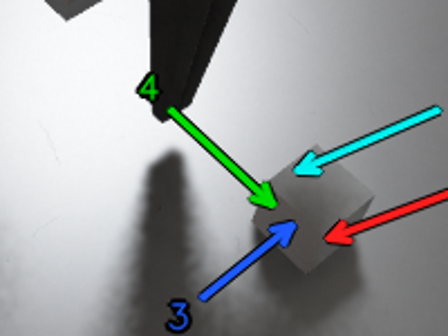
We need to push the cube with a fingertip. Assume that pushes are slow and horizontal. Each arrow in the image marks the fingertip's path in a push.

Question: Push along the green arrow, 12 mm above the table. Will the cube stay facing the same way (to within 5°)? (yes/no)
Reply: no
